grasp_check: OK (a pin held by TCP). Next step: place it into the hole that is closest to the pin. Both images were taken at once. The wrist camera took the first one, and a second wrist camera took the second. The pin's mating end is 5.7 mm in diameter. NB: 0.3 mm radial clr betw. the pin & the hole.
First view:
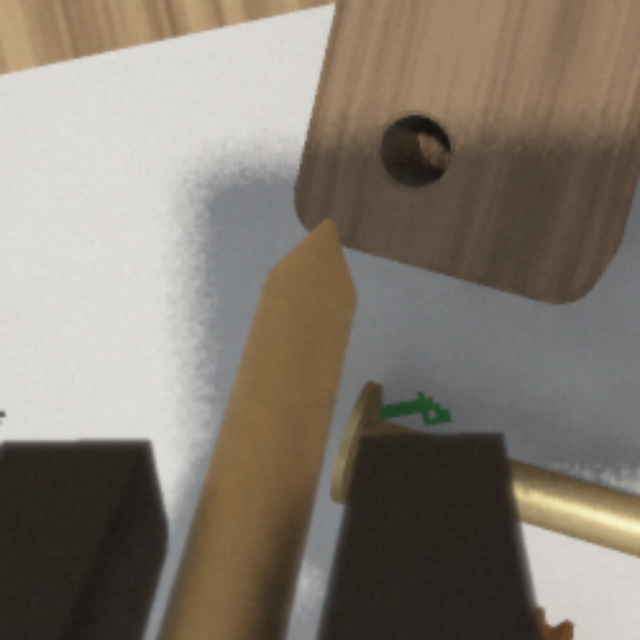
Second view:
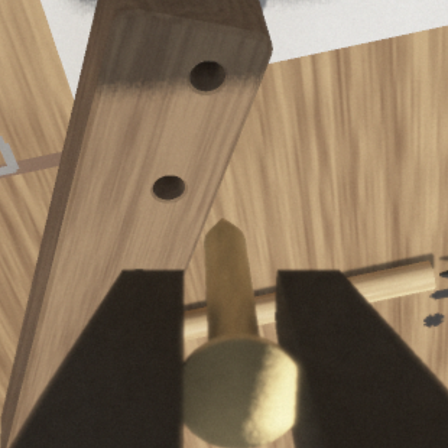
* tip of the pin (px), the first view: (328, 224)
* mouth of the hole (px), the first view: (414, 152)
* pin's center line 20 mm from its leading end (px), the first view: (280, 409)
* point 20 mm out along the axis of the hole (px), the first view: (357, 173)
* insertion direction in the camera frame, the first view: [0.12, -0.17, 0.98]
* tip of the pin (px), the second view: (222, 220)
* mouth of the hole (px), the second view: (207, 78)
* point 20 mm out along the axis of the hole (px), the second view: (222, 152)
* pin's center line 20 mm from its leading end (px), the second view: (228, 277)
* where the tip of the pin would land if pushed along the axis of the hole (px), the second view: (194, 70)
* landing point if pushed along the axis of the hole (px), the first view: (441, 171)
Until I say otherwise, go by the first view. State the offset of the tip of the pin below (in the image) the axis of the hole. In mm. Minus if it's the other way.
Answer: 1.7
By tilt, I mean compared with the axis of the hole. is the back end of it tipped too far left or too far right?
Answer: right
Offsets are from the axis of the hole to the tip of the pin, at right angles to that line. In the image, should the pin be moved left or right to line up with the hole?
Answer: Left
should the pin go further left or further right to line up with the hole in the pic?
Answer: further left
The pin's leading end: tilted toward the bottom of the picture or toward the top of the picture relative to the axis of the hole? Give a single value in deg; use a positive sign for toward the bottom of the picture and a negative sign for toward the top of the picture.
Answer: -23.1
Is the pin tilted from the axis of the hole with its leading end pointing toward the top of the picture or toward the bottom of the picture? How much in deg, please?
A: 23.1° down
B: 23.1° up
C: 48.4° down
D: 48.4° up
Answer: B
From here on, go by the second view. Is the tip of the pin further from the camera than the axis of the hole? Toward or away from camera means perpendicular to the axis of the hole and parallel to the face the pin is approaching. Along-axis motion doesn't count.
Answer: no
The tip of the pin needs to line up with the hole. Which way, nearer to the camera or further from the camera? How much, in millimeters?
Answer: further, 2.1 mm
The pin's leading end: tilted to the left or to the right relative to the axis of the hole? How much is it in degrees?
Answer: right, 1.6°
